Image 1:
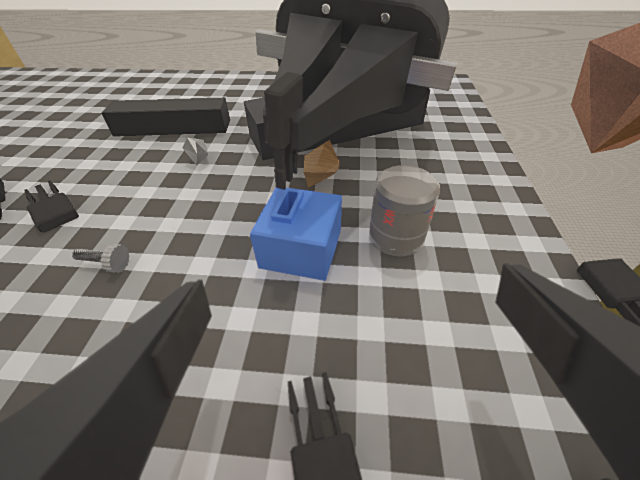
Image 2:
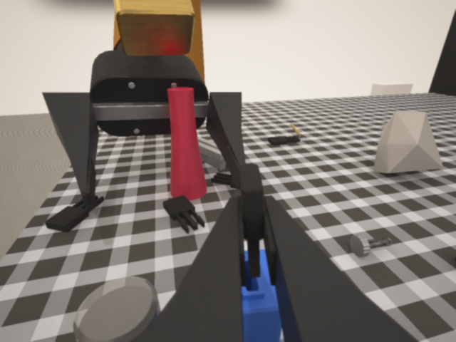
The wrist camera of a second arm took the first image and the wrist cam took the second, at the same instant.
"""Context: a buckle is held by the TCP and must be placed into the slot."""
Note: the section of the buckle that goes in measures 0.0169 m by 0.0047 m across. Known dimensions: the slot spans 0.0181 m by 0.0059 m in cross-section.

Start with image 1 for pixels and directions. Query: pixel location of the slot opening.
[288, 202]
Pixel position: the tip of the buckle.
[286, 179]
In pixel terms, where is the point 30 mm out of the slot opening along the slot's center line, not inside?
[281, 147]
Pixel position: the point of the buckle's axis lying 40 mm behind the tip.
[284, 95]
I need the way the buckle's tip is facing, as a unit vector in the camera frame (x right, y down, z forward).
[-0.05, 0.69, 0.73]
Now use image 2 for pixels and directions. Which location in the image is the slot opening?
[249, 274]
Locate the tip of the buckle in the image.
[253, 263]
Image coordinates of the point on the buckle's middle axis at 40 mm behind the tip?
[250, 186]
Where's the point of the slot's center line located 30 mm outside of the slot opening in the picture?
[251, 224]
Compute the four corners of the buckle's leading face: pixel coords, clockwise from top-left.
[247, 251], [257, 251], [260, 277], [249, 277]
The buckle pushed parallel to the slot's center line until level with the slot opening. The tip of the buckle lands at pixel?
[252, 281]
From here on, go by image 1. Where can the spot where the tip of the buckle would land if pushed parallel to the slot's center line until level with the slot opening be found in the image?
[288, 197]
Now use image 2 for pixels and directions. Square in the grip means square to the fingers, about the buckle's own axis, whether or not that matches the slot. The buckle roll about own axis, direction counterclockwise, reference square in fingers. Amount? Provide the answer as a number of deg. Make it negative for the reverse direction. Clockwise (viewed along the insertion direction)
0.0
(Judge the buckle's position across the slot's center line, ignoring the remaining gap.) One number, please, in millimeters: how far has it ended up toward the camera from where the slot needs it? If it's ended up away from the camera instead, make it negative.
+3.5 mm
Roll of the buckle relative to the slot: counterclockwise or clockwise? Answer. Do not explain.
clockwise
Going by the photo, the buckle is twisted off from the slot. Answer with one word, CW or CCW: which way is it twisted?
CW
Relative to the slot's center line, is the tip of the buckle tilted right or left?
right
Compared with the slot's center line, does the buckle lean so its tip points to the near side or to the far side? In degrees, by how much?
far side, 0.9 degrees
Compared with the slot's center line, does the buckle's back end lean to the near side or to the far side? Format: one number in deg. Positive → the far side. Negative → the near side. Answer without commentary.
-0.9
